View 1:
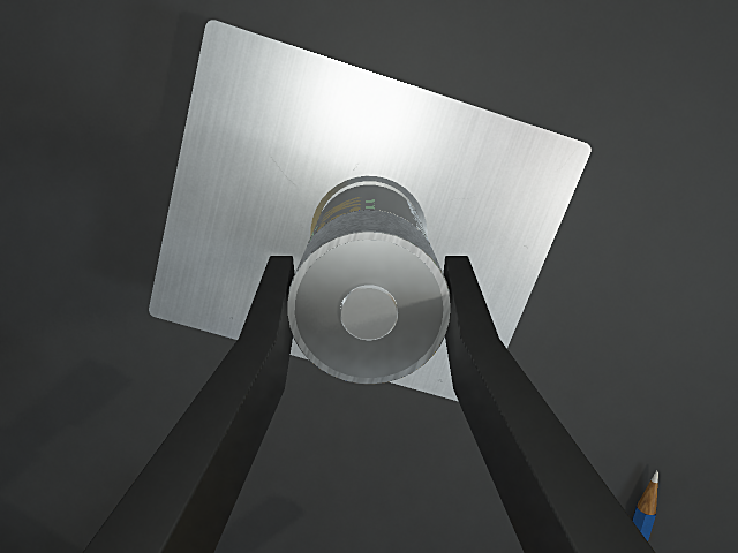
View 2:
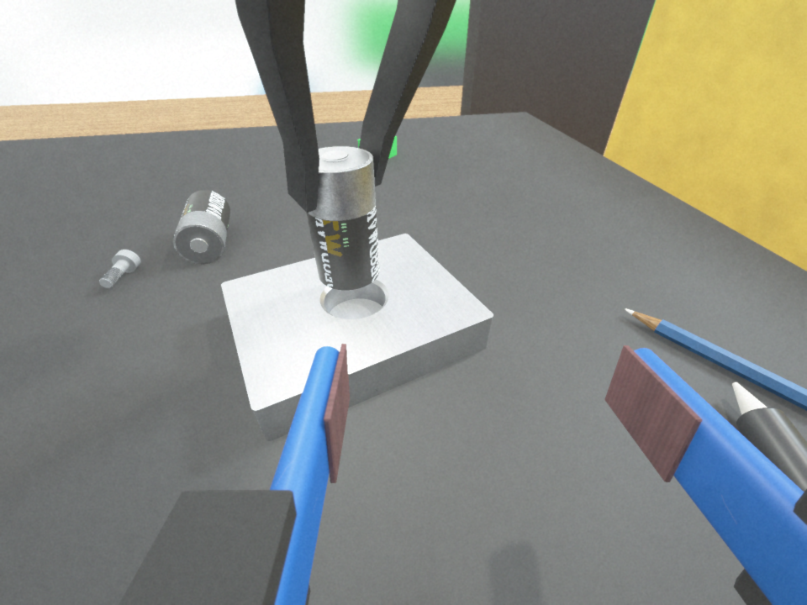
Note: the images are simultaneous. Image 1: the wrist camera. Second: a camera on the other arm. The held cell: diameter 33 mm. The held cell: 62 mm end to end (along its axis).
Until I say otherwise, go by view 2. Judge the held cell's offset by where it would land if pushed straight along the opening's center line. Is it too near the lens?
No

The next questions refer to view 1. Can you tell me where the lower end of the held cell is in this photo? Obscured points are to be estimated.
[369, 238]

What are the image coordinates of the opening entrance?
[368, 234]

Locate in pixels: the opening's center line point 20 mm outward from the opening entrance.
[368, 250]

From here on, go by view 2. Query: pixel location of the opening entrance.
[354, 296]

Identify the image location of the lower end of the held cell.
[349, 272]

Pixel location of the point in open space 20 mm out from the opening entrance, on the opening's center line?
[351, 266]

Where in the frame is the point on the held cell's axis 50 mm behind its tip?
[338, 182]

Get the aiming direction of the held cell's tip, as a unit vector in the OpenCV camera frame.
[0.01, 0.77, 0.64]

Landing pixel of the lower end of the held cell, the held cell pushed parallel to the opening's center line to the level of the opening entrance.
[351, 294]

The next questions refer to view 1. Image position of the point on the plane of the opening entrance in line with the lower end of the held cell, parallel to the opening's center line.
[369, 227]
